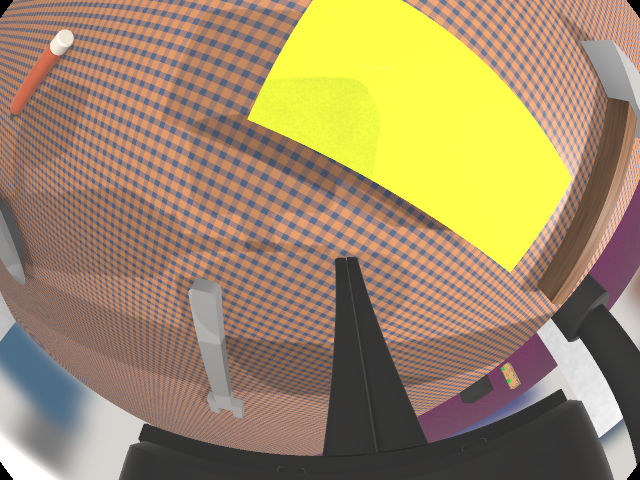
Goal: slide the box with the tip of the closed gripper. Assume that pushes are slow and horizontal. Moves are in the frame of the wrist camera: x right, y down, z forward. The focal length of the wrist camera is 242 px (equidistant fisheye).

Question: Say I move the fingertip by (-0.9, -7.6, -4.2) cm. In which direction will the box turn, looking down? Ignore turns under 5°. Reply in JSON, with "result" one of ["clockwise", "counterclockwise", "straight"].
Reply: {"result": "clockwise"}
